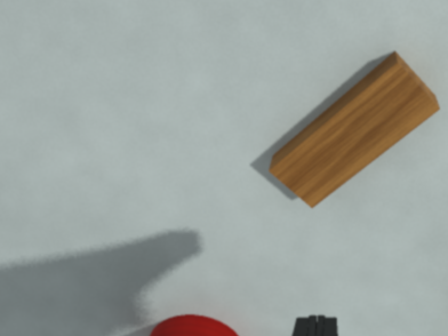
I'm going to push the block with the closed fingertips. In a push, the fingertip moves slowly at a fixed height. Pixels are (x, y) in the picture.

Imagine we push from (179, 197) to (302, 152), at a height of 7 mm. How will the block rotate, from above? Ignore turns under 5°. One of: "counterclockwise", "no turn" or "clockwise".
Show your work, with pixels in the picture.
In the picture, it goes mostly right.
The center of mass is at (351, 133).
The push's line passes through the center of mass.
Pushing right, through the center of mass, slides it with almost no turn.
Answer: no turn
